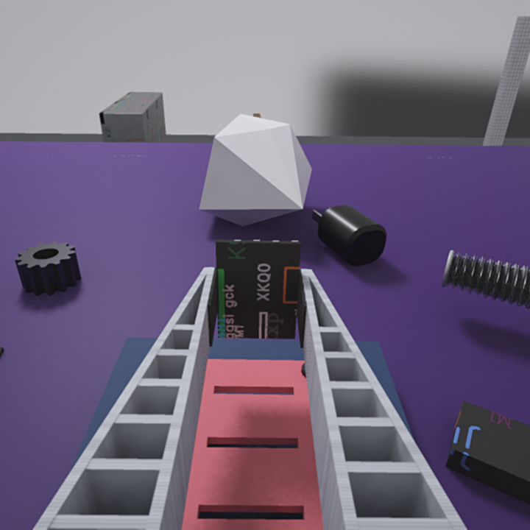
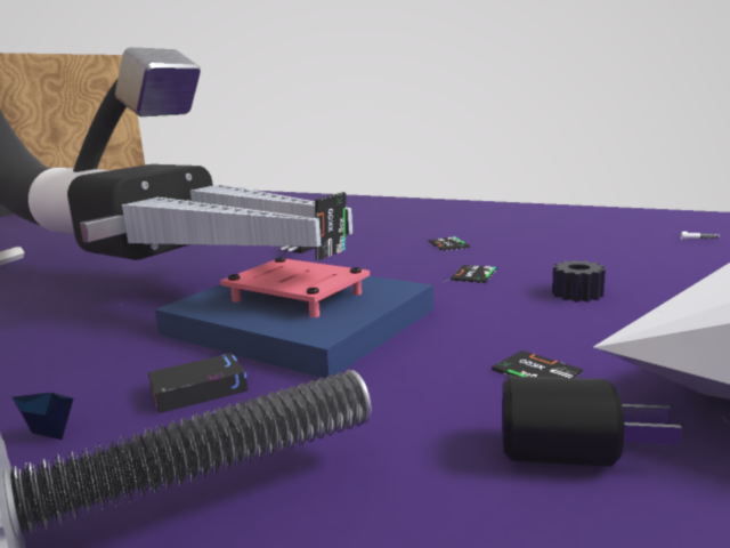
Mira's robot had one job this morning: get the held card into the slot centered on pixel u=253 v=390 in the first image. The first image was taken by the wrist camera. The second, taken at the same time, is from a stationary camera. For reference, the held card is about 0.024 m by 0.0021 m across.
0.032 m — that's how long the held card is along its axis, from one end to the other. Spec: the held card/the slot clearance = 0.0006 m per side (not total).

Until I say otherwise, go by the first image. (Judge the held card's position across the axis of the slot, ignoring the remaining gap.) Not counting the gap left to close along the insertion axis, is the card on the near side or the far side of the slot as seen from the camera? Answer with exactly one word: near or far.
far
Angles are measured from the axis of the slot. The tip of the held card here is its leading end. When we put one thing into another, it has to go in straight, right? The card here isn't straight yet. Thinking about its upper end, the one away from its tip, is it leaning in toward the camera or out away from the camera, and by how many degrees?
Out away from the camera, 5 degrees.
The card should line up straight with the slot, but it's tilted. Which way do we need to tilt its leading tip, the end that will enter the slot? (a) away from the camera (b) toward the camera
a
